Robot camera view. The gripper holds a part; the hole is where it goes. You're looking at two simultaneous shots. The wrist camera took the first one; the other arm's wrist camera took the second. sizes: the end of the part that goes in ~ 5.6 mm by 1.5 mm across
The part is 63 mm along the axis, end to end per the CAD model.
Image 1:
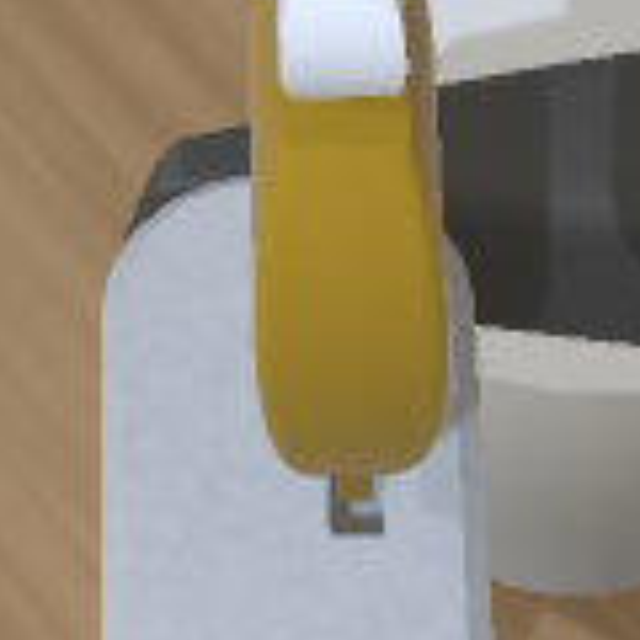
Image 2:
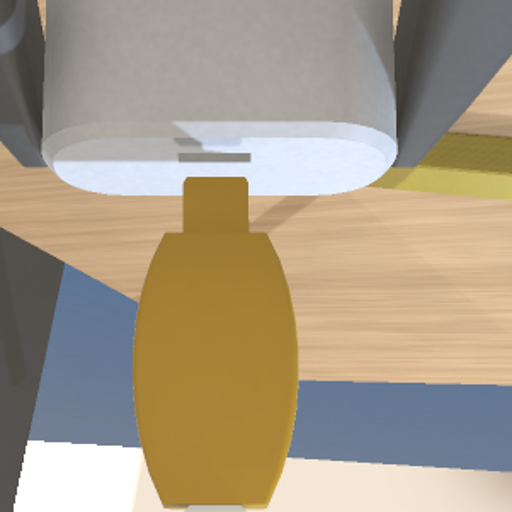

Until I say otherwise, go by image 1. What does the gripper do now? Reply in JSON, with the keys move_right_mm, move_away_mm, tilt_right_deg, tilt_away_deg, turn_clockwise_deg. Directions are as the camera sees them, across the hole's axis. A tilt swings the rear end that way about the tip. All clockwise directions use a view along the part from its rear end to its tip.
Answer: {"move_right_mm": 0.0, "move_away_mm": 0.1, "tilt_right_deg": 0, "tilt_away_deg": 0, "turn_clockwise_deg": 0}
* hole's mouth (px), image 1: (354, 468)
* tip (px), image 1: (353, 446)
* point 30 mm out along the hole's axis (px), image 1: (342, 45)
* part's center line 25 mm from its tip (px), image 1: (343, 97)
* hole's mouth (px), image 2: (214, 157)
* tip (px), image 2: (215, 179)
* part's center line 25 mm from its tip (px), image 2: (215, 466)
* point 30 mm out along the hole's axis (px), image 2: (214, 502)
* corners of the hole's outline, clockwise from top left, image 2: (177, 152), (251, 152), (250, 162), (178, 162)
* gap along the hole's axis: 2.0 mm
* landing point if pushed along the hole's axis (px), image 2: (215, 157)
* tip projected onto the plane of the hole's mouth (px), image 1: (354, 470)
